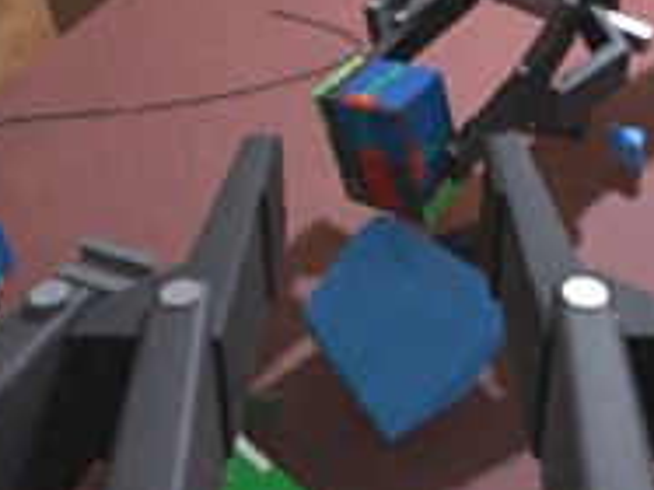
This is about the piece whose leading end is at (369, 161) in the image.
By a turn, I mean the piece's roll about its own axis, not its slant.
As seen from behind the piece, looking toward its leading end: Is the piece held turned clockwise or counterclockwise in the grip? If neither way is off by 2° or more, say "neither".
clockwise
